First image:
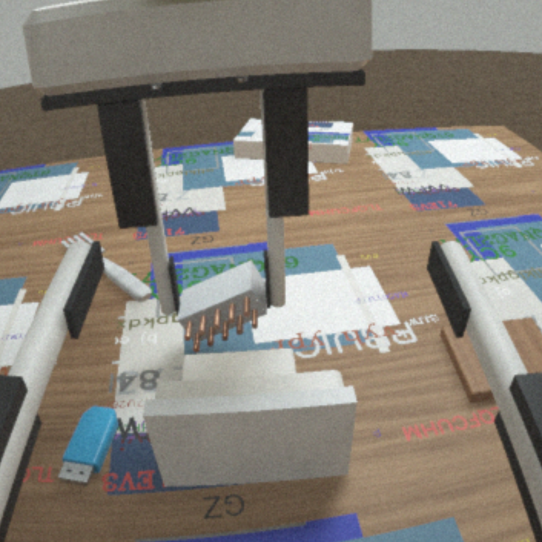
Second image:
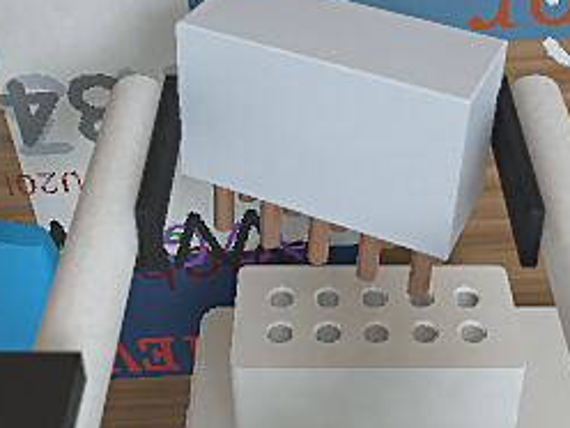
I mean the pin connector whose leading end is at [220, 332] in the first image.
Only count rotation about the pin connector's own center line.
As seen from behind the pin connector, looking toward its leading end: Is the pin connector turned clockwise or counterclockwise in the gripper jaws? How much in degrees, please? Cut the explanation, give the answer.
clockwise, 24 degrees
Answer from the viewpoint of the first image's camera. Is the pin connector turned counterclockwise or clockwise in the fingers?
counterclockwise
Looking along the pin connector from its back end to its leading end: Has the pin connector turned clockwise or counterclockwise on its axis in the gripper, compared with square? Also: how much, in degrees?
clockwise, 24 degrees
